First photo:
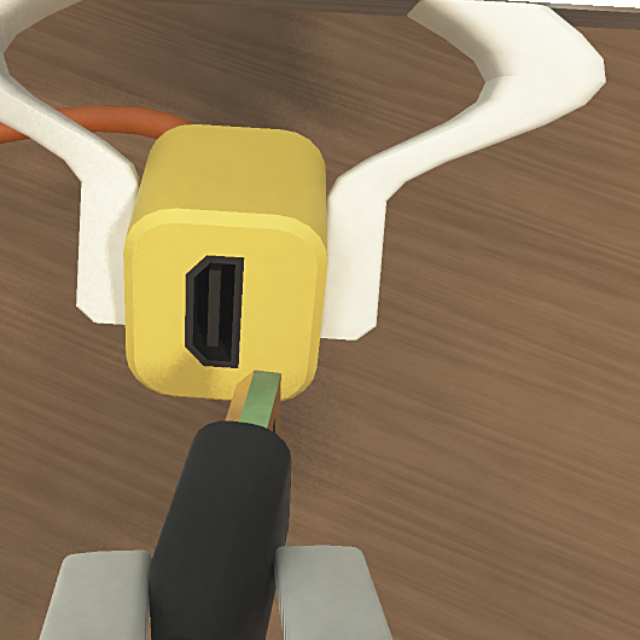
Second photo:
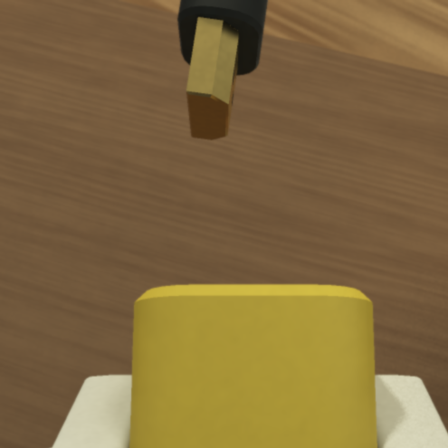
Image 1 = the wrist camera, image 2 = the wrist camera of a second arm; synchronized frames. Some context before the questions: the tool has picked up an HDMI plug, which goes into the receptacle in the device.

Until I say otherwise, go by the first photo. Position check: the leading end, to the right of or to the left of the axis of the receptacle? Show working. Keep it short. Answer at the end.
Leading end at (258,422), receptacle at (213,313)
Gap along the axis ≈ 20.8 mm
Pushed straight in, it lands at (265,307)
Its miss has a component of 51.9 px right
Scale that way ≈ 8.39 px/mm
Offset = 51.9 / 8.39 = 6.2 mm
Answer: Right
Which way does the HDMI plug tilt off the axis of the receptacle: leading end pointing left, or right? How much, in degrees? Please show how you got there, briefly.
Leading end at (258,422)
20 mm back along its center line: (218,569)
If it were straight, that would be at (248,573)
The difference has a component of 30.0 px left
At about 11.42 px/mm, that's 30.0 / 11.42 = 2.6 mm
Its tail end leans asin(2.6 / 20) = 7° that way, so its leading end points right
Answer: 7° right
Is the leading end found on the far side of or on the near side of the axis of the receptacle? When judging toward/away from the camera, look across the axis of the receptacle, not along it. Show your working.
The first photo: leading end at (258,422), receptacle at (213,313)
The second photo: leading end at (208,119), receptacle at (263,303)
Let g be the gap along the axis, d the offset away from the first photo's camera, and s the offset to the right in the first photo
s ≈ 6.2 mm
In the first photo it looks 10.6 mm out along the axis: 0.58 g + 0.81 d - 0.03 s = 10.6
In the second photo it looks 20.7 mm out along the axis: 0.99 g - 0.14 d = 20.7
Solving: g = 20.7 mm, d = -1.5 mm
Answer: Near side
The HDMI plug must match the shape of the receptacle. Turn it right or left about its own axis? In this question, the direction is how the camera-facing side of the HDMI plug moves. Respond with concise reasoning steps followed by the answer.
Across its leading end, its midline runs from (236,420) to (280,425)
Matched to the receptacle, that would run from (236,419) to (280,426)
So it's rolled about 2° left
Answer: Right
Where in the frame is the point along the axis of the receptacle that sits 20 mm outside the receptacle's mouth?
(198,423)
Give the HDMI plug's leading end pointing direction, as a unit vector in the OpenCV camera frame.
[0.20, -0.56, 0.81]
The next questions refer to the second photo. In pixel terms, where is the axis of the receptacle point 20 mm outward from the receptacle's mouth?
(263,130)
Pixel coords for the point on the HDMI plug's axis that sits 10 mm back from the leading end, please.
(220,39)
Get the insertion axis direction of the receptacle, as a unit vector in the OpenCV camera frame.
[0.00, 0.98, -0.22]
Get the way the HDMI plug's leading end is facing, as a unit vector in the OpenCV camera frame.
[-0.13, 0.97, -0.21]
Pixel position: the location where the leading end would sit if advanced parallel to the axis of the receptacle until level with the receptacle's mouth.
(205,301)
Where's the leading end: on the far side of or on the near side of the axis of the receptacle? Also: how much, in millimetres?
1.2 mm to the near side
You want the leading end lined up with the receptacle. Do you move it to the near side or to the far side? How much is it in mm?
1.2 mm to the far side
